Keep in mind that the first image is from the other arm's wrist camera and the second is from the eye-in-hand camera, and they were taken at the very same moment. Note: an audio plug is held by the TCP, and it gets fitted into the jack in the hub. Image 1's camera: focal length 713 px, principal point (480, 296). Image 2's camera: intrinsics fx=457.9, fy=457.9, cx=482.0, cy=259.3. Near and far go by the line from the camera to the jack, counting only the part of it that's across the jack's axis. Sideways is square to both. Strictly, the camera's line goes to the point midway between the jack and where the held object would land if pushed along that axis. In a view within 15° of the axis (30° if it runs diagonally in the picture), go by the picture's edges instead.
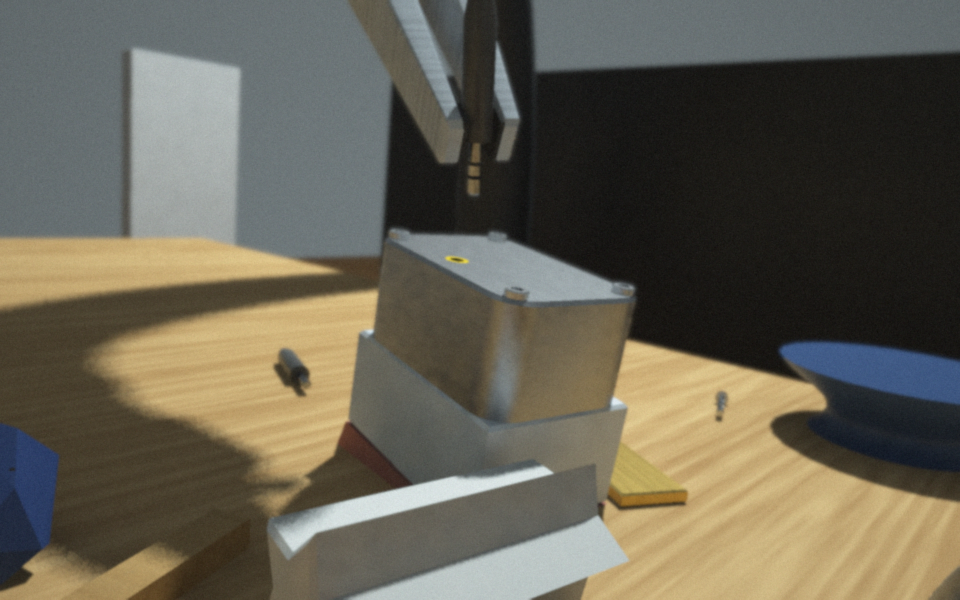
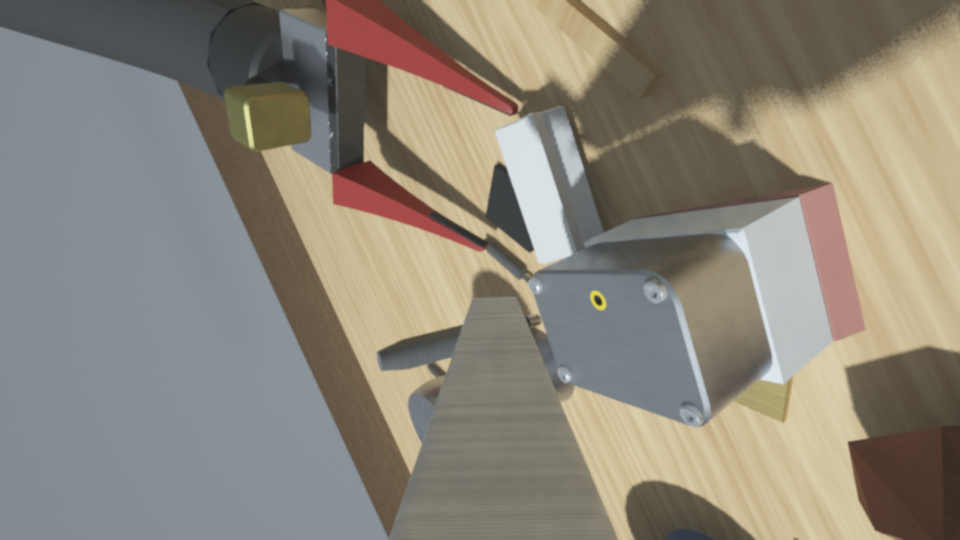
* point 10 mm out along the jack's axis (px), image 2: (574, 313)
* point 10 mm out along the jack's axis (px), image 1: (462, 224)
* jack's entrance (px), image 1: (456, 259)
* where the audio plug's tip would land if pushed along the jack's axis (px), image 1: (462, 265)
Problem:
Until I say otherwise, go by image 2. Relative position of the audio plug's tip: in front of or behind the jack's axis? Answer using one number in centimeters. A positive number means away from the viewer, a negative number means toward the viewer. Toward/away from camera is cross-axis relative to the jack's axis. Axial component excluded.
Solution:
0.44
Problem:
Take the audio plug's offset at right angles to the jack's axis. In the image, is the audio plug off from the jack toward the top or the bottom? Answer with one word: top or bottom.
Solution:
top
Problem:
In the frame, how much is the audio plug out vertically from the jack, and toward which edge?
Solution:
3.4 mm, toward the top edge
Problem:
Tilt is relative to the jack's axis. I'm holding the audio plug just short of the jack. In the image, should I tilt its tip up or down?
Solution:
Up
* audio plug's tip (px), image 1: (474, 194)
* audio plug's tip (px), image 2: (539, 319)
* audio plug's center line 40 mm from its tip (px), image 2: (413, 352)
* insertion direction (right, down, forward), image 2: [0.83, -0.35, 0.43]
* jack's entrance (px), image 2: (598, 300)
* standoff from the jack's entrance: 1.92 cm
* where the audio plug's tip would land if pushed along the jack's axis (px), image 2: (585, 294)
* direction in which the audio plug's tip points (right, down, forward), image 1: [-0.04, 0.91, 0.41]
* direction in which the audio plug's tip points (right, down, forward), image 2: [0.90, -0.17, 0.41]
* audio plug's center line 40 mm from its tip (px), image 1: (479, 29)
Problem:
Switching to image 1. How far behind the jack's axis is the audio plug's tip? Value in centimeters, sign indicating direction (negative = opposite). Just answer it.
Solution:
-0.53
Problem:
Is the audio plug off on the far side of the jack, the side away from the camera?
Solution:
No
